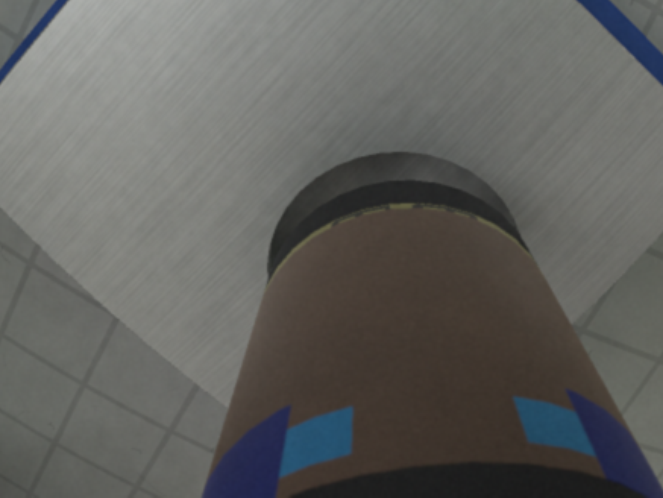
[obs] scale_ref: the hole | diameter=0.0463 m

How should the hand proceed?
It's lined up and straight, so slide it straight in.
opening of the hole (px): (396, 273)
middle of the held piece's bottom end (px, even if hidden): (402, 302)
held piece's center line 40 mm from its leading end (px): (418, 446)
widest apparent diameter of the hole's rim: 257 px
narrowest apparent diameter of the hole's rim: 227 px
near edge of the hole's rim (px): (383, 152)
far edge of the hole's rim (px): (407, 379)
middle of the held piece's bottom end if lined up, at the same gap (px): (399, 301)
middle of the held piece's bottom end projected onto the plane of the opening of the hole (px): (399, 274)
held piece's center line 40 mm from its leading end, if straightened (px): (418, 446)
